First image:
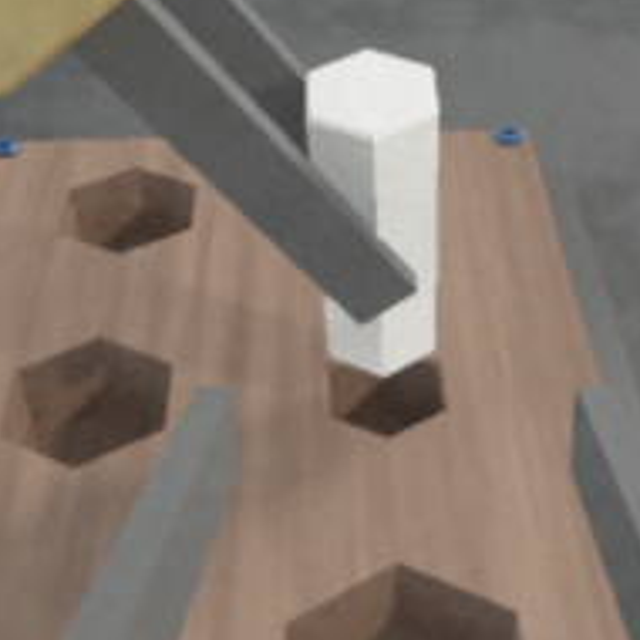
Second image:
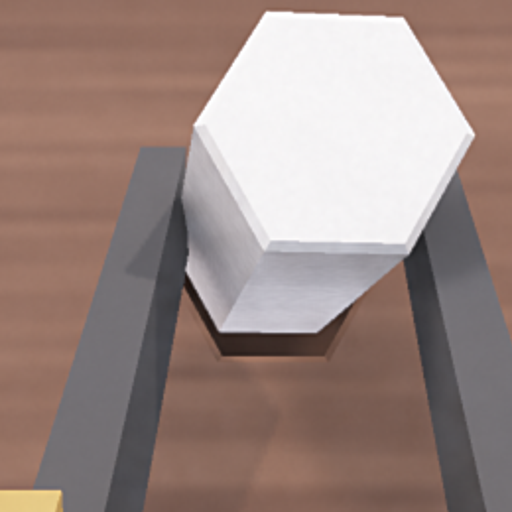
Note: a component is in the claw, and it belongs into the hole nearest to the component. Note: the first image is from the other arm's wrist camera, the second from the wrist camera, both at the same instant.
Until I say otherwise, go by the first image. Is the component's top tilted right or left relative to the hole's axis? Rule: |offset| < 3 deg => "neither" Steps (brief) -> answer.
Tip at (380, 332)
50 mm back along its center line: (370, 92)
If it were straight, that would be at (380, 69)
The difference has a component of 10.1 px left
At about 7.2 px/mm, that's 10.1 / 7.2 = 1.4 mm
Its top leans asin(1.4 / 50) = 2° that way, so its tip points right
So: neither
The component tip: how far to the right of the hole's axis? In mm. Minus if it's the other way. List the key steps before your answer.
Tip at (380, 332), hole at (384, 387)
Gap along the axis ≈ 13.0 mm
Pushed straight in, it lands at (380, 386)
Its miss has a component of 3.9 px left
Scale that way ≈ 5.54 px/mm
Offset = 3.9 / 5.54 = 0.7 mm
So: -0.7
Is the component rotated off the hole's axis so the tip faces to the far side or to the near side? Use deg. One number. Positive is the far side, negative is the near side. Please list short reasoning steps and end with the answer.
If it were straight, the component would be seen about 48° from end-on
It's seen about 41° from end-on
Its top leans 48 - 41 = 7° to the near side, so its tip points to the far side
So: 7
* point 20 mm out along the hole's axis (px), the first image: (384, 303)
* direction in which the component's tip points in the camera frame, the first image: [0.01, 0.65, 0.76]
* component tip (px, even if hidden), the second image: (267, 249)
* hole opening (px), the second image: (273, 267)
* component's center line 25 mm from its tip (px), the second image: (295, 201)
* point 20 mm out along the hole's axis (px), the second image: (270, 229)
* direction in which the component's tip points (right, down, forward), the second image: [-0.12, 0.29, 0.95]
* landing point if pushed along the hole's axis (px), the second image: (270, 273)
